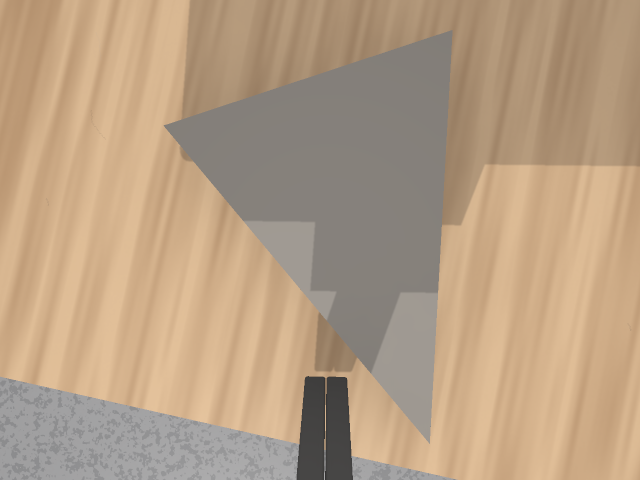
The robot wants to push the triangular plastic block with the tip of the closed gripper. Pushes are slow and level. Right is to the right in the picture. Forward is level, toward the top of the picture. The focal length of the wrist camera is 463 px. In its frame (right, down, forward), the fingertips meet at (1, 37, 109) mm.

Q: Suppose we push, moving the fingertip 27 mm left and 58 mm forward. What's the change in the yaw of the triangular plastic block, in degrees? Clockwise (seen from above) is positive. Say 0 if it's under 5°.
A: 10

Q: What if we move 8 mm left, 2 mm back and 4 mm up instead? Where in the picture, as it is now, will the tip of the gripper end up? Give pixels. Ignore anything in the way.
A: (291, 413)

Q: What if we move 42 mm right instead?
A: (507, 398)

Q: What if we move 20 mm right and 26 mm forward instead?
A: (408, 284)

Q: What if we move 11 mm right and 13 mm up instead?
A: (378, 416)
